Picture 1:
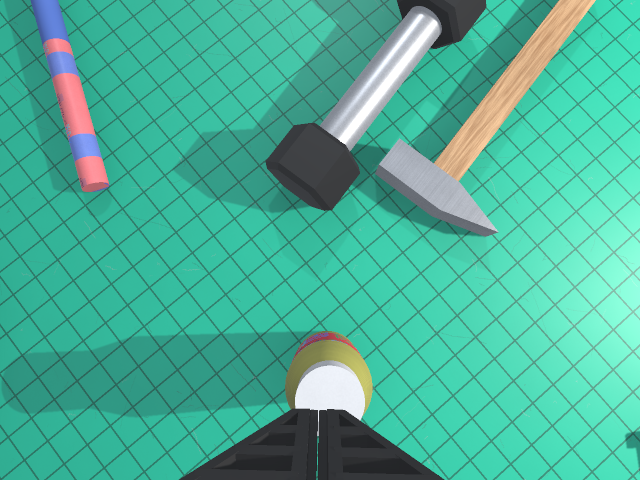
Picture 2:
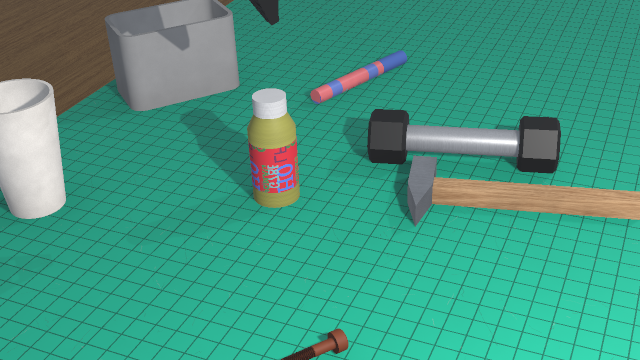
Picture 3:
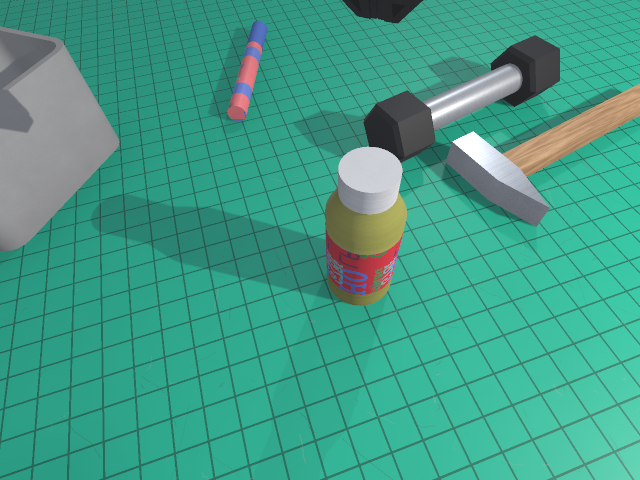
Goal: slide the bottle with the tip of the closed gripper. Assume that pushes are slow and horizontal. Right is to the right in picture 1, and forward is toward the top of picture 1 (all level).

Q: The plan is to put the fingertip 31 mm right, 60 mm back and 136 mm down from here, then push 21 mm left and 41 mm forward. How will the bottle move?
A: It slides along, and stays upright.
